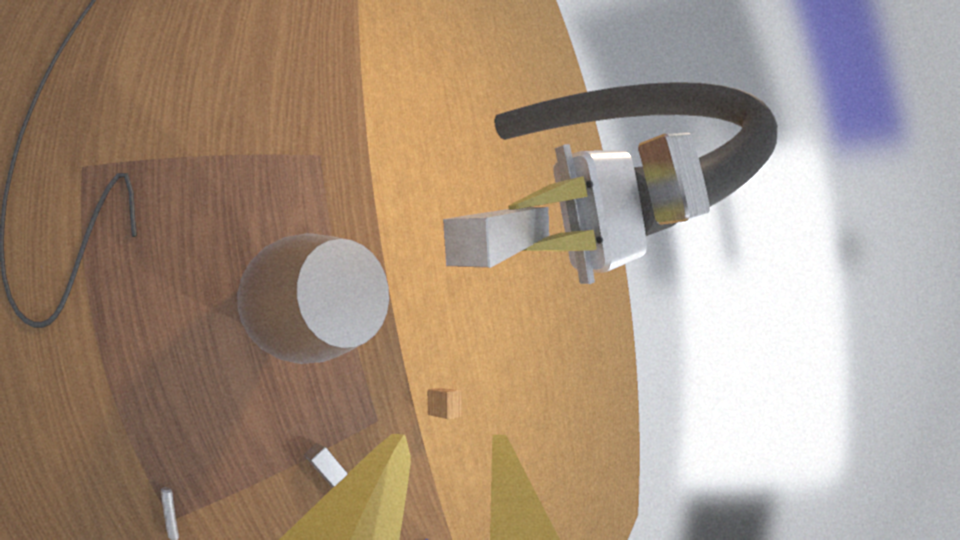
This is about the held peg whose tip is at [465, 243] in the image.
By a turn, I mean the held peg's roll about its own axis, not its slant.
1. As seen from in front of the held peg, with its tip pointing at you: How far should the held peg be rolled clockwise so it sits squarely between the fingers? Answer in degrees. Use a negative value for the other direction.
-9

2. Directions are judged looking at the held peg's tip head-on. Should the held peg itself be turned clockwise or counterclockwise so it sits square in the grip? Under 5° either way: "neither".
Counterclockwise
